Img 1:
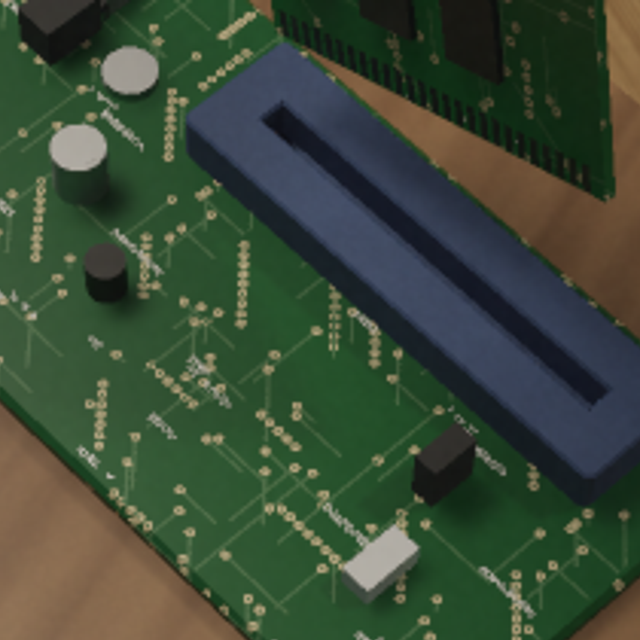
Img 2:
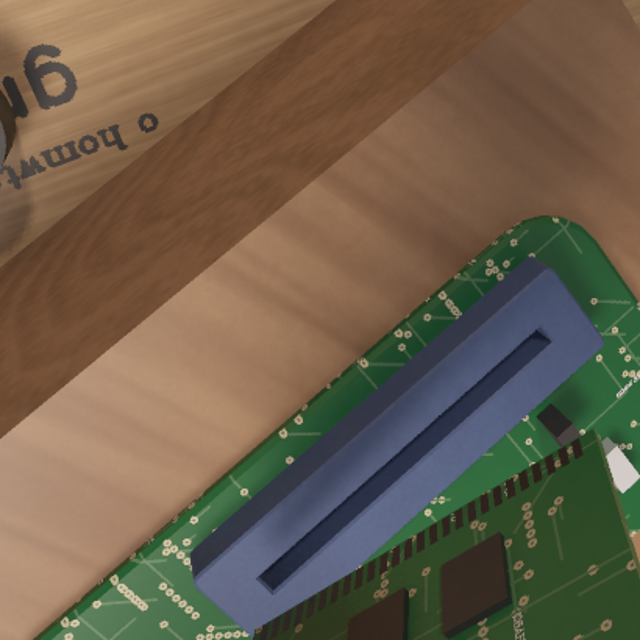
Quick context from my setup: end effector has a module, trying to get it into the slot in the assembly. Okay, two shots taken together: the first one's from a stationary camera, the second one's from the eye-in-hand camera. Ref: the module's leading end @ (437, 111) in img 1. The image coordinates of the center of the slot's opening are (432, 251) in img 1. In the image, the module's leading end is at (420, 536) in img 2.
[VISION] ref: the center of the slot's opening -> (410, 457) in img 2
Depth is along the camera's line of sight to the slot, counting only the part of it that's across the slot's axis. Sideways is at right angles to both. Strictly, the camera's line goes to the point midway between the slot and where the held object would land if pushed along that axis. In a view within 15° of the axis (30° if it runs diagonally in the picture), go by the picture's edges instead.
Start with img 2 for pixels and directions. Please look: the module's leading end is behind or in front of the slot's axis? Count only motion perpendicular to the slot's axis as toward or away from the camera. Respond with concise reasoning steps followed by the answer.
Img 2: leading end at (420, 536), slot at (410, 457)
Img 1: leading end at (437, 111), slot at (432, 251)
Let g be the gap along the axis, d the offset away from img 2's camera, and s the offset to the right in img 2
s ≈ -4.6 mm
In img 2 it looks 9.0 mm out along the axis: 0.55 g + 0.83 d + 0.02 s = 9.0
In img 1 it looks 15.8 mm out along the axis: 0.57 g - 0.54 d - 0.62 s = 15.8
Solving: g = 20.3 mm, d = -2.5 mm
Answer: in front
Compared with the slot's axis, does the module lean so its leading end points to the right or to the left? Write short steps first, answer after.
Leading end at (420, 536)
10 mm back along its center line: (420, 592)
If it were straight, that would be at (447, 581)
The difference has a component of 28.1 px to the left
At about 8.41 px/mm, that's 28.1 / 8.41 = 3.3 mm
Its rear end leans asin(3.3 / 10) = 19° that way, so its leading end points to the right
Answer: right
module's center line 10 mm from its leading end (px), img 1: (429, 37)
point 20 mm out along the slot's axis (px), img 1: (443, 150)
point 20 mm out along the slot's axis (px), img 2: (456, 527)
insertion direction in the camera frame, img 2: [-0.32, -0.19, 0.93]
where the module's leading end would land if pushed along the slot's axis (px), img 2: (377, 461)
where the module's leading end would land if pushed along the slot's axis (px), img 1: (427, 215)
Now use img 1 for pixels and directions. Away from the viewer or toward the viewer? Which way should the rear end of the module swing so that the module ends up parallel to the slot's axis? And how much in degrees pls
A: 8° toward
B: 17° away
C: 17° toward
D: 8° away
C
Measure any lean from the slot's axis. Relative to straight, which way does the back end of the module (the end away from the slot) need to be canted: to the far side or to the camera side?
Camera side
